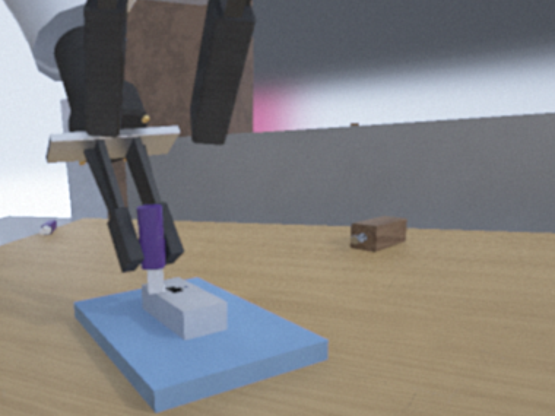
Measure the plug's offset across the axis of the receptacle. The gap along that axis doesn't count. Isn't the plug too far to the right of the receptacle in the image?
No
